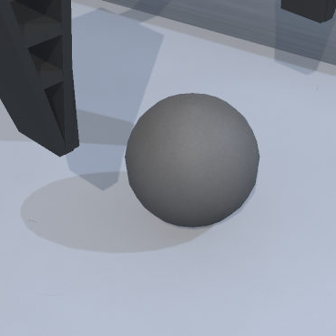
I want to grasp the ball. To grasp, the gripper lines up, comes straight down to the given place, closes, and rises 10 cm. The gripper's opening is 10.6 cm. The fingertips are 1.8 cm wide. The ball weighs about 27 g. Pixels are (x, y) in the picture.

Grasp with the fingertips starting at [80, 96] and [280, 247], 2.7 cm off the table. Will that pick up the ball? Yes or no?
Yes
